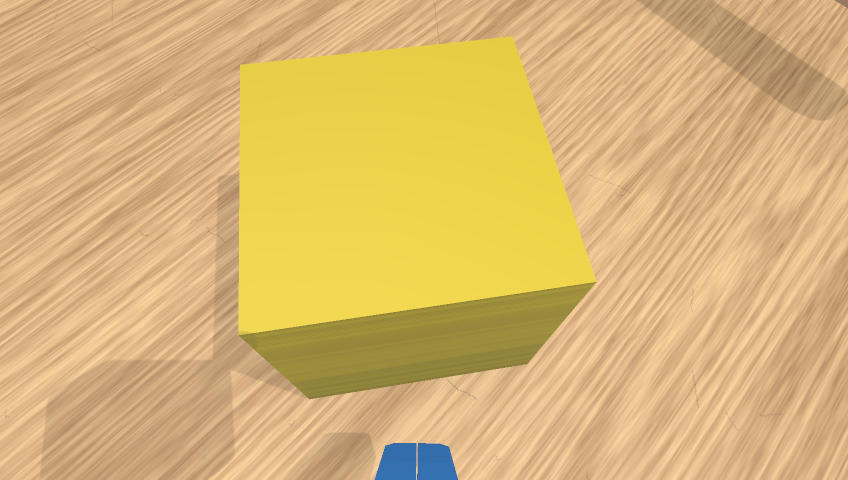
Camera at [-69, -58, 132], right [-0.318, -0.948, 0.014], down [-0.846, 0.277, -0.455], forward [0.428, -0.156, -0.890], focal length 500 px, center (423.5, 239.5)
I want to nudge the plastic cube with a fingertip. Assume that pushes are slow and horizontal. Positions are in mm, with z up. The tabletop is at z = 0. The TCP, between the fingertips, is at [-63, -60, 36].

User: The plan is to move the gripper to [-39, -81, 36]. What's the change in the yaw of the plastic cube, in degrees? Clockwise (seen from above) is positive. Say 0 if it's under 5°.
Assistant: -12

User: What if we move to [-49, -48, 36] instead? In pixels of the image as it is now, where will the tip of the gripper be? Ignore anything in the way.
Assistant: [332, 398]

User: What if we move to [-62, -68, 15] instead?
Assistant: [451, 446]

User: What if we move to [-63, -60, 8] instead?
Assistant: [417, 463]
